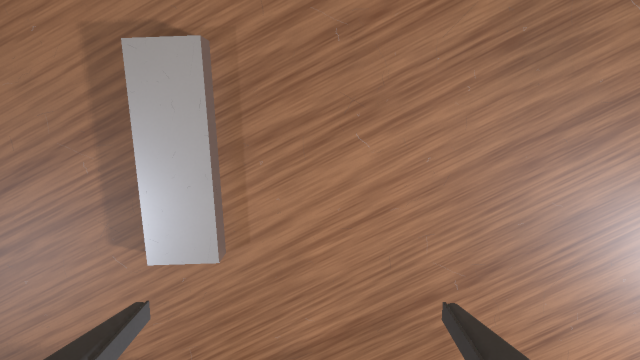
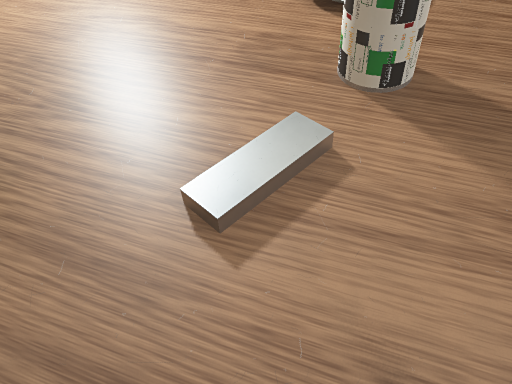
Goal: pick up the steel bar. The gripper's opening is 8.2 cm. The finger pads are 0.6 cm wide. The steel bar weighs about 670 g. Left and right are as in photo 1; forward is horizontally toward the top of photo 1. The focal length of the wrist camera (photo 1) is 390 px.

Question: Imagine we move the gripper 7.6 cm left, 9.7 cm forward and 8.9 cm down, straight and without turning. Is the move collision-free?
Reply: Yes

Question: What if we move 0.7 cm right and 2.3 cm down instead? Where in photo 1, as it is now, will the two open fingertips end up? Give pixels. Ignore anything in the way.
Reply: (199, 275) and (441, 276)

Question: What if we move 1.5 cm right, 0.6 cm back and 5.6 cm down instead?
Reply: (242, 257) and (434, 258)
